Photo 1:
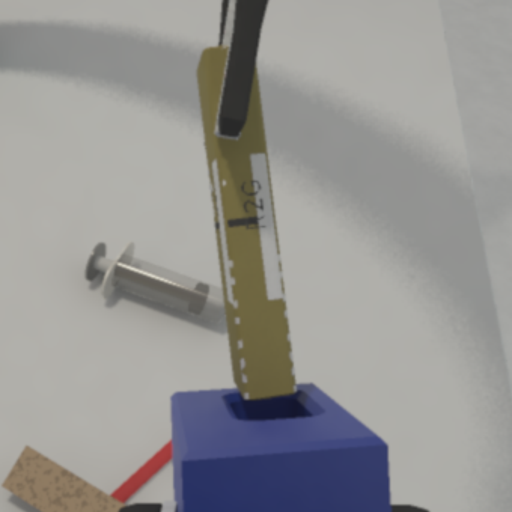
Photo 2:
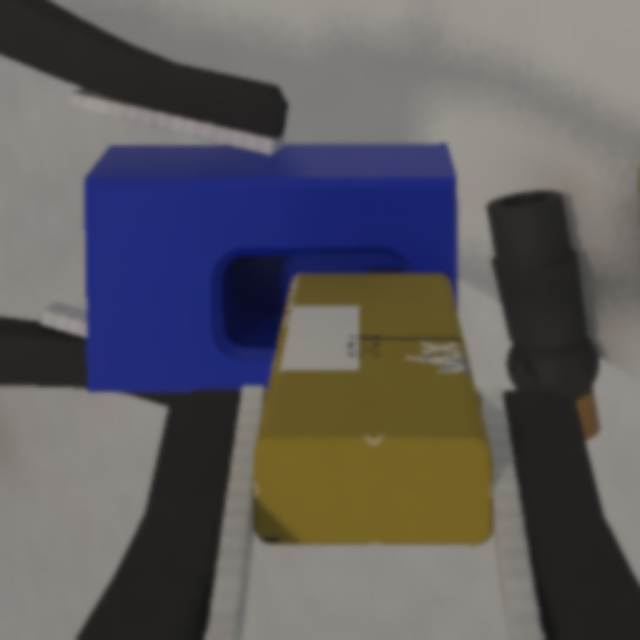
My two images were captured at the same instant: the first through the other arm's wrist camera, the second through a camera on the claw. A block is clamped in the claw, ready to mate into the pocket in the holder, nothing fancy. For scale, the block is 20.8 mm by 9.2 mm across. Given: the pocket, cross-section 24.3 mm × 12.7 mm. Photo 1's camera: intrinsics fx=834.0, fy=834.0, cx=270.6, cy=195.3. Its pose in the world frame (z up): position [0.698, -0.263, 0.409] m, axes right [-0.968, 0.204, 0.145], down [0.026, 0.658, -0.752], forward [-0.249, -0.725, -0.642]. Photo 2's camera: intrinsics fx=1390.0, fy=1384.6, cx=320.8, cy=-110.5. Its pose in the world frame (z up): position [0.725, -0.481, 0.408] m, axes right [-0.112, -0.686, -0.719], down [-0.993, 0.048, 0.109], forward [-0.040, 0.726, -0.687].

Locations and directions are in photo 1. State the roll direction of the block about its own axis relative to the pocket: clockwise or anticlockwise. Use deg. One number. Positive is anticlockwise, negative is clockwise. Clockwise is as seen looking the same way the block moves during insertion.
0
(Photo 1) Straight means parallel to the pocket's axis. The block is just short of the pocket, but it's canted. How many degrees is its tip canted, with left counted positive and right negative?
-5°
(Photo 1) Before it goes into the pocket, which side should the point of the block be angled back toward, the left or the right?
It should be angled back toward the left.
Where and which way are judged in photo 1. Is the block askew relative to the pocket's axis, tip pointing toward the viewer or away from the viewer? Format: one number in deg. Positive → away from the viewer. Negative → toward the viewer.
1
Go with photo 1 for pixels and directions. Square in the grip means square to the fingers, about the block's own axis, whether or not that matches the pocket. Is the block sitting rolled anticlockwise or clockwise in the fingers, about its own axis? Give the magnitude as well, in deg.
0 deg
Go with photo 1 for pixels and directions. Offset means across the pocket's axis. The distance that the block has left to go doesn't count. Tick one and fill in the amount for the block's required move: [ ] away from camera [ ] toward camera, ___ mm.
Toward camera, 7.5 mm
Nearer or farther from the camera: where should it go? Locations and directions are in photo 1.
nearer
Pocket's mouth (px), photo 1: (270, 403)
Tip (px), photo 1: (263, 387)
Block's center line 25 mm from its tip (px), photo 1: (247, 251)
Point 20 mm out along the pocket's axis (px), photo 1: (265, 288)
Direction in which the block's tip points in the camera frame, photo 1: [0.12, 0.99, -0.04]
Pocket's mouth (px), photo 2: (313, 305)
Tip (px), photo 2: (370, 308)
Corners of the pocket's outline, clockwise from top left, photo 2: (220, 257), (405, 257), (406, 352), (222, 352)
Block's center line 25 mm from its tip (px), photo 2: (371, 366)
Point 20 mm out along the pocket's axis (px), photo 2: (308, 363)
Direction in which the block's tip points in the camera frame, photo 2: [0.03, 0.04, 1.00]
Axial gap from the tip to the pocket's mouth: 1.5 mm
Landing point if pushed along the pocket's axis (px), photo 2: (370, 304)
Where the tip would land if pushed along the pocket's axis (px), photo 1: (264, 395)
